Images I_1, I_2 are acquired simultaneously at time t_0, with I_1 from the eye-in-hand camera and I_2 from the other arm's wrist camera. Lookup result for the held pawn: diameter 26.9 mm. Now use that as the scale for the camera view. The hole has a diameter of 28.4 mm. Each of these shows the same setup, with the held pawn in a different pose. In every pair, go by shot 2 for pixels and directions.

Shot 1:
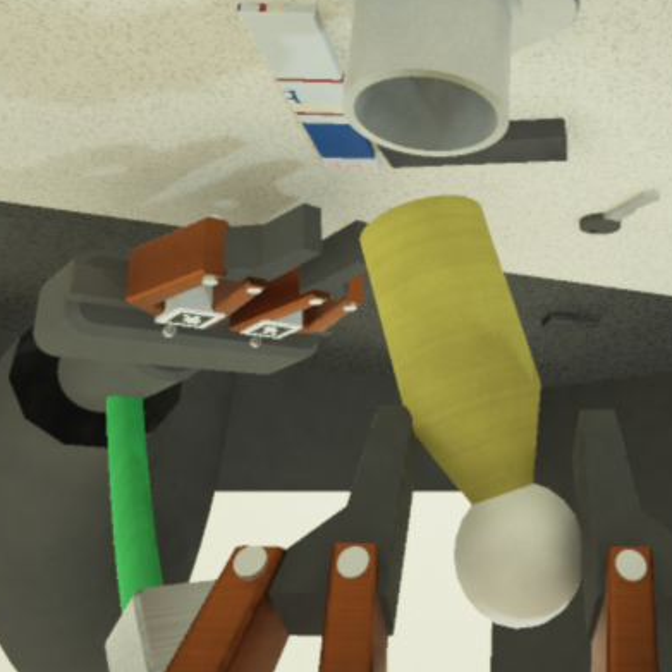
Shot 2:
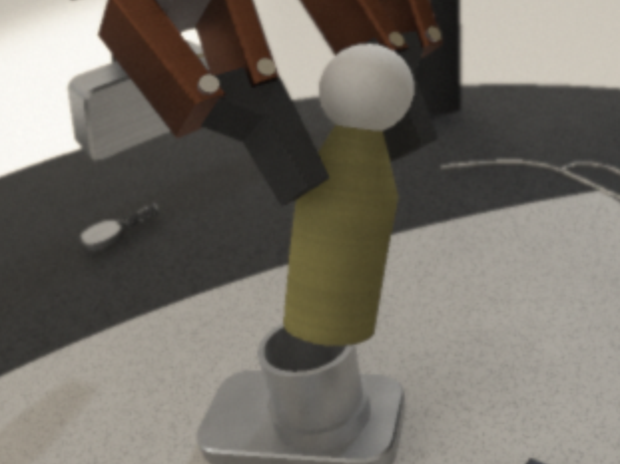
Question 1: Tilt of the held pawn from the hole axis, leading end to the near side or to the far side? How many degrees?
near side, 11°

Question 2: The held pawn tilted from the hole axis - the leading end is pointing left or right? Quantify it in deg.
left, 16°

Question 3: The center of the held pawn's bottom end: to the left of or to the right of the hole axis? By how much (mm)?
right, 8 mm

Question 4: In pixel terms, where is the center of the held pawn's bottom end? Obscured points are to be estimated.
(329, 327)

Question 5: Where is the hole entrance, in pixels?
(305, 343)

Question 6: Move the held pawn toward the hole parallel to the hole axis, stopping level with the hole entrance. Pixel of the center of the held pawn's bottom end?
(336, 368)

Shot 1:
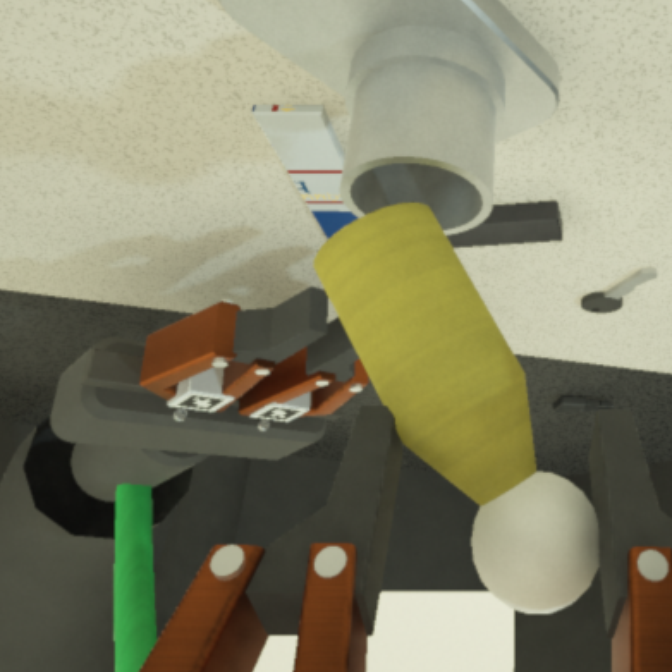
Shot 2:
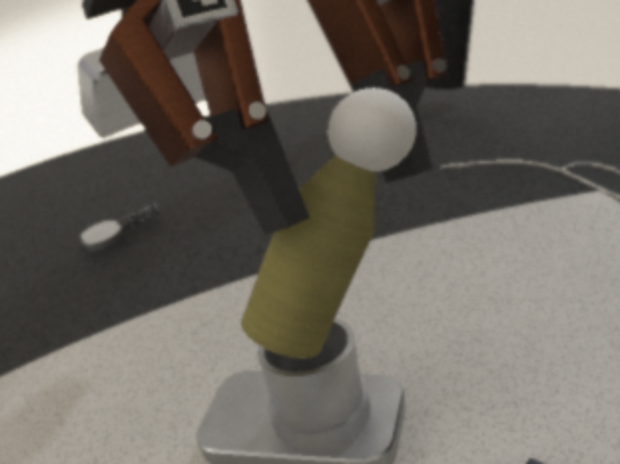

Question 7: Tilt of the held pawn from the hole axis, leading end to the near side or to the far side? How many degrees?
near side, 7°

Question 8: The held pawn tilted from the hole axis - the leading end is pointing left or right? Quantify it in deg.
left, 32°

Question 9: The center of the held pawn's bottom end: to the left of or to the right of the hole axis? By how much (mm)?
left, 7 mm

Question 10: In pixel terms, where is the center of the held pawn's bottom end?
(281, 335)

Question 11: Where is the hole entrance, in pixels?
(305, 343)

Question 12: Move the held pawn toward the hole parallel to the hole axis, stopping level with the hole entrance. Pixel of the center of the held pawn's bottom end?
(286, 357)
